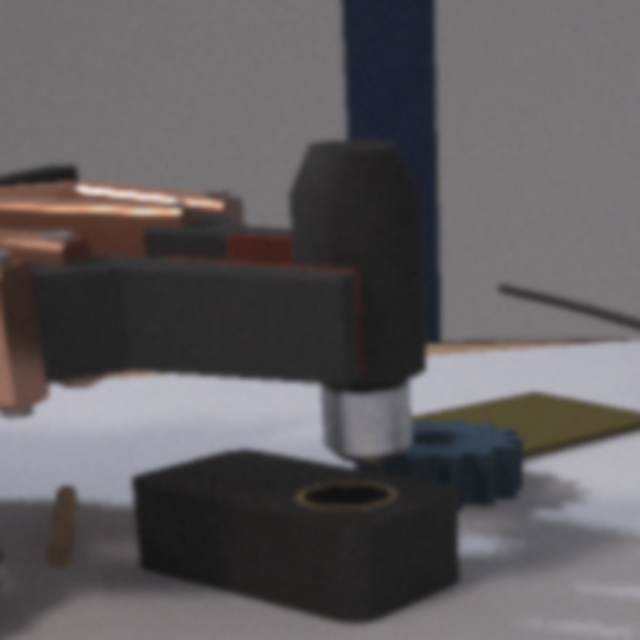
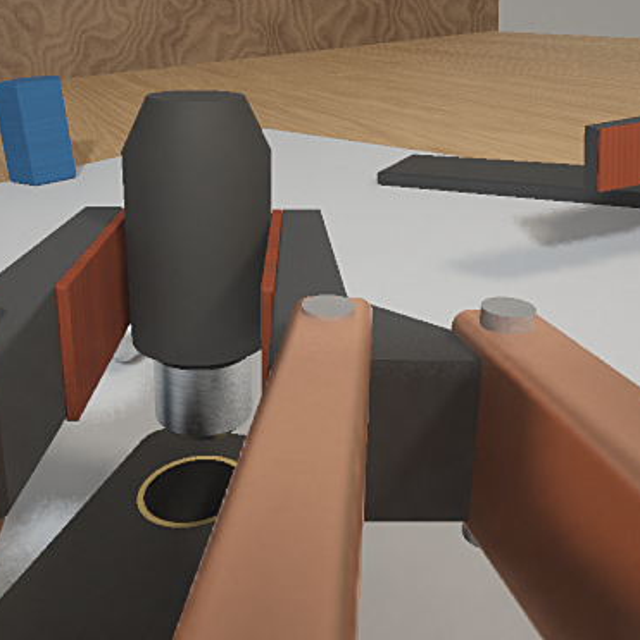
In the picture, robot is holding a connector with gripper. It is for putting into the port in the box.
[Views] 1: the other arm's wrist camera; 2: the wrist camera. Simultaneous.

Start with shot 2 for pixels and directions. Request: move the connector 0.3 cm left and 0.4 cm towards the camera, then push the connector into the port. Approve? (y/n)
No. Swing the connector's back end 5 deg left, pivoting on its lower end. Then make that move, and push it straight in.
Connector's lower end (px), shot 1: (368, 453)
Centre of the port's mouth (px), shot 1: (347, 495)
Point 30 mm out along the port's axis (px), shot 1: (338, 310)
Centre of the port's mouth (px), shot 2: (194, 489)
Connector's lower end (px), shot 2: (204, 422)
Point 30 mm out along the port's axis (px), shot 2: (166, 296)
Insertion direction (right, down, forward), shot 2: [0.07, 0.95, 0.31]
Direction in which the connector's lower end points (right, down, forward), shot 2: [-0.02, 0.96, 0.29]
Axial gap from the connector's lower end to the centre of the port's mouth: 0.8 cm
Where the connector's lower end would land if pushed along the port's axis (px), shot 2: (211, 468)
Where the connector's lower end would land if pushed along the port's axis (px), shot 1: (370, 500)
